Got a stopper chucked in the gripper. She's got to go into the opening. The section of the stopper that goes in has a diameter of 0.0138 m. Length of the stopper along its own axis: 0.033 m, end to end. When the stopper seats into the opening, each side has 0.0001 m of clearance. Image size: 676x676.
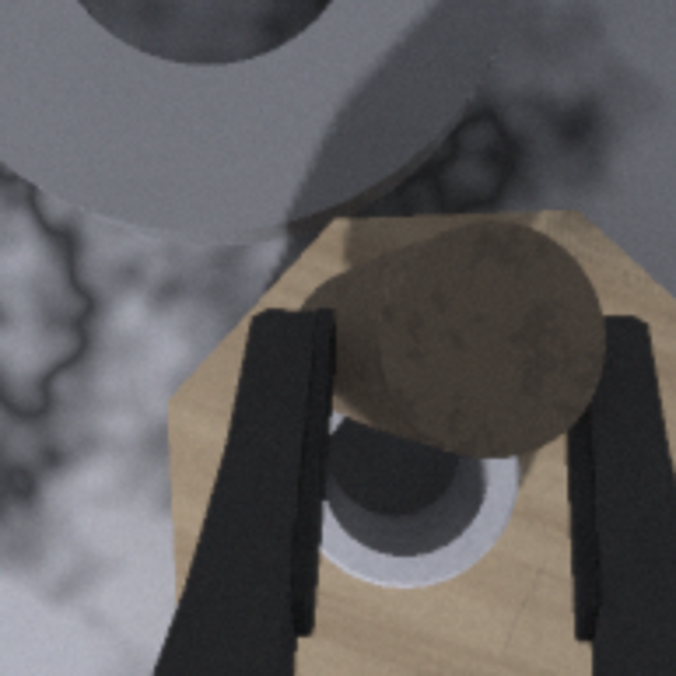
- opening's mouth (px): x=405, y=473
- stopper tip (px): x=365, y=343
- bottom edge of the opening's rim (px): x=405, y=556
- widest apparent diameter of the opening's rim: 167 px
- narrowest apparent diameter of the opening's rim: 165 px
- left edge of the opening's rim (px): x=322, y=473
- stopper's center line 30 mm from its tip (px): x=478, y=340
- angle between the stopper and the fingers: 52°
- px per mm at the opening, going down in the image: 11.9
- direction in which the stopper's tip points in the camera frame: [-0.29, 0.01, 0.96]

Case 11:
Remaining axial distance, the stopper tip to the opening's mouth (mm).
Hard to tell from nearly end-on: probably 0 to 9 mm. A look from the side would help.
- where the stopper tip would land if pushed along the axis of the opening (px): x=365, y=344
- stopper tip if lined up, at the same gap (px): x=406, y=474

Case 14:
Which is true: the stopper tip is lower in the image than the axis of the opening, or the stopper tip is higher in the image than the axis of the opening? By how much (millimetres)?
higher, 10.9 mm

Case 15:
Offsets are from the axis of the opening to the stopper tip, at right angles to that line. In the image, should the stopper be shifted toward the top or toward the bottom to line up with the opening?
Toward the bottom

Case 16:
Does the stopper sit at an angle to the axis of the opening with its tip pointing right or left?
left

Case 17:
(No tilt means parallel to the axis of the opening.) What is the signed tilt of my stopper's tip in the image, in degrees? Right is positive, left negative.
-13°
